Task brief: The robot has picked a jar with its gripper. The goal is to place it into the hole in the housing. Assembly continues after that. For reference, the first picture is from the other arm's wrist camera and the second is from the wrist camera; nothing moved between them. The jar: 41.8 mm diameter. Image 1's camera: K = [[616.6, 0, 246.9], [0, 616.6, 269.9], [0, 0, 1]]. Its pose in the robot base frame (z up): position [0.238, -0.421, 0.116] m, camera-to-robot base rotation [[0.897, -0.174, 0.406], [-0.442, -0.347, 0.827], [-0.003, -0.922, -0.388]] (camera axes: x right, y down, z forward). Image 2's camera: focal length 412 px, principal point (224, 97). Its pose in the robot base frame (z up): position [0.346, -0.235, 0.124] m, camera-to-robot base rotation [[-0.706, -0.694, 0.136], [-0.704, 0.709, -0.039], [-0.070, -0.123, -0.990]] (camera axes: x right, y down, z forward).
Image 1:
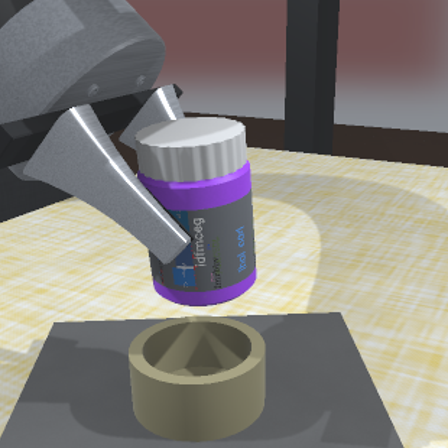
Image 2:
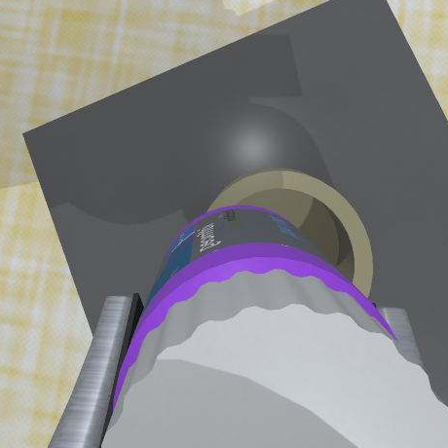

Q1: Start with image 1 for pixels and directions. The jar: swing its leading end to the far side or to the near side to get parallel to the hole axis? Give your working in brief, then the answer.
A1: If it were straight, the jar would be seen about 66° from end-on
It's seen about 61° from end-on
Its tail end leans 66 - 61 = 5° to the near side, so its leading end points to the far side
Answer: near side
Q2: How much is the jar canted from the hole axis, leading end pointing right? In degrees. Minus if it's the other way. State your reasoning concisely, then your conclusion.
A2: Leading end at (205, 282)
50 mm back along its center line: (193, 163)
If it were straight, that would be at (201, 160)
The difference has a component of 8.5 px left
At about 2.7 px/mm, that's 8.5 / 2.7 = 3.1 mm
Its tail end leans asin(3.1 / 50) = 4° that way, so its leading end points right
Answer: 4
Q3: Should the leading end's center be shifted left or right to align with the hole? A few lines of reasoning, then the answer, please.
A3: Leading end at (205, 282), hole at (197, 346)
Gap along the axis ≈ 23.4 mm
Pushed straight in, it lands at (207, 332)
Its miss has a component of 10.3 px right
Scale that way ≈ 2.43 px/mm
Offset = 10.3 / 2.43 = 4.2 mm
Answer: left
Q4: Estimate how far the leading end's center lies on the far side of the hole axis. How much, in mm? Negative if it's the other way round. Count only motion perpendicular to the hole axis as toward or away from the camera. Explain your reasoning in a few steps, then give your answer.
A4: Image 1: leading end at (205, 282), hole at (197, 346)
Image 2: leading end at (240, 288), hole at (281, 261)
Let g be the gap along the axis, d the offset away from image 1's camera, and s the offset to the right in image 1
s ≈ 4.2 mm
In image 1 it looks 25.9 mm out along the axis: 0.87 g + 0.5 d = 25.9
In image 2 it looks -11.8 mm across the axis (right is positive): -0.99 d - 0.17 s = -11.8
Solving: g = 23.3 mm, d = 11.2 mm
Answer: 11.2
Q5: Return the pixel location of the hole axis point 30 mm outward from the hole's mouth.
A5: (194, 278)
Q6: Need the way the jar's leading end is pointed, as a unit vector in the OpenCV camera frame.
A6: [0.06, 0.88, 0.47]
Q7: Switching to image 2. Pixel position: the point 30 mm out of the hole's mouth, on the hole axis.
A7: (290, 295)
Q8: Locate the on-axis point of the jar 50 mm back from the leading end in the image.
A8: (268, 423)
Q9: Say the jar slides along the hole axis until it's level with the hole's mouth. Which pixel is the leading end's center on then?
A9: (242, 262)
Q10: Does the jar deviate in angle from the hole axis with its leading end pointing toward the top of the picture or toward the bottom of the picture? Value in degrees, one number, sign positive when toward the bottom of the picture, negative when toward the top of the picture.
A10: -1
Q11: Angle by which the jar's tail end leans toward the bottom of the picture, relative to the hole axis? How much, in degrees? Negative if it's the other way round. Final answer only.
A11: 1
